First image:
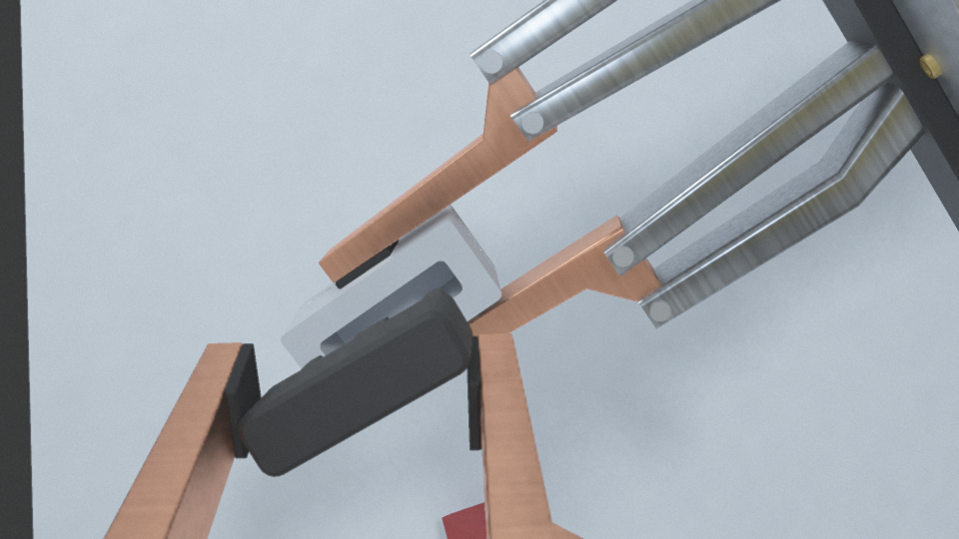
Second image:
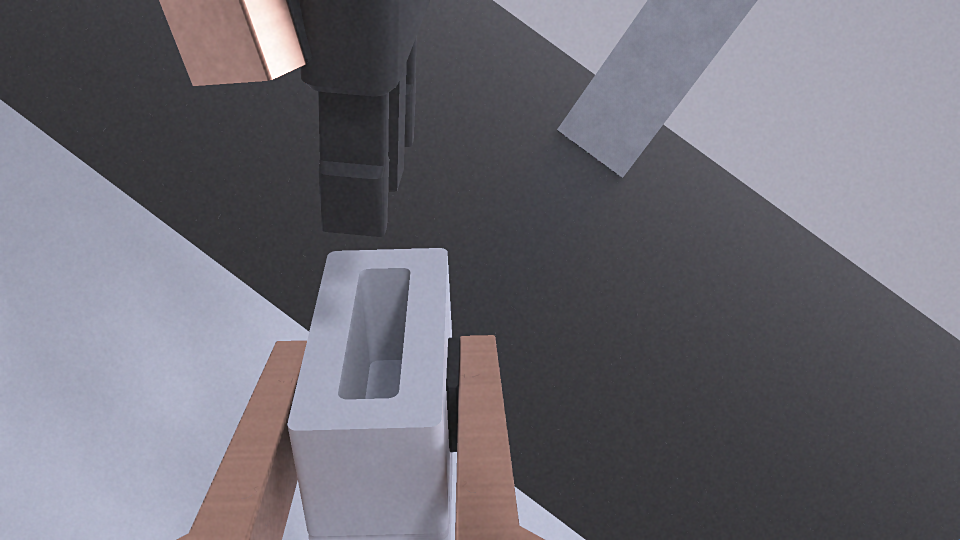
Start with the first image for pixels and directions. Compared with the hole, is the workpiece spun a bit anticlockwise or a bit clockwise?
clockwise

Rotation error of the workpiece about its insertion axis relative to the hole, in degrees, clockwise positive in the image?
+5

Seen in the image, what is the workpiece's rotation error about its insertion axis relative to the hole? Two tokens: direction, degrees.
clockwise 5

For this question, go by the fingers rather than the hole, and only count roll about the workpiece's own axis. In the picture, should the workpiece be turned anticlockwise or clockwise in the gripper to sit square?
clockwise

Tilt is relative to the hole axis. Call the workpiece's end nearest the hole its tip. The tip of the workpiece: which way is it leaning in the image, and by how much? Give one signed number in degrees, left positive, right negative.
-4°

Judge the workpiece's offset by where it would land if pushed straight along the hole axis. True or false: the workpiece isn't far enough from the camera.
True

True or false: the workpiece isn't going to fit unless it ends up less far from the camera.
False

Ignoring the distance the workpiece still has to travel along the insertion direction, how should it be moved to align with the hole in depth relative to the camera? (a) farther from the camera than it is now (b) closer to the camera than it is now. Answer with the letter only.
a

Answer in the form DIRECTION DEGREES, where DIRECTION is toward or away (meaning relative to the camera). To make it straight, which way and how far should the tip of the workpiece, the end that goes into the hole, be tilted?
toward 3

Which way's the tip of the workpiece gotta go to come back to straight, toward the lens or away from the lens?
Toward

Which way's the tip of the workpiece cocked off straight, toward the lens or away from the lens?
Away
